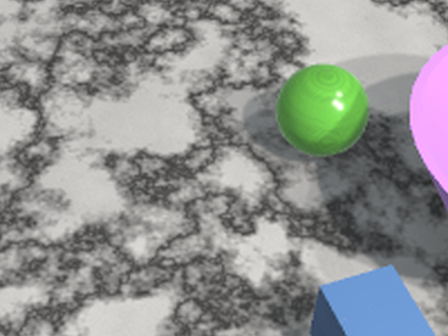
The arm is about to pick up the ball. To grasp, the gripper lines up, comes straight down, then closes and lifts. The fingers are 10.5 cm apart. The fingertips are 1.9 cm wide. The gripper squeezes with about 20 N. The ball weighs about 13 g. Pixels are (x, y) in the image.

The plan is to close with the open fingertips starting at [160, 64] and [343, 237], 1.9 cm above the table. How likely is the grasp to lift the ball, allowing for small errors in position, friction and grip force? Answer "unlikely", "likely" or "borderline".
unlikely
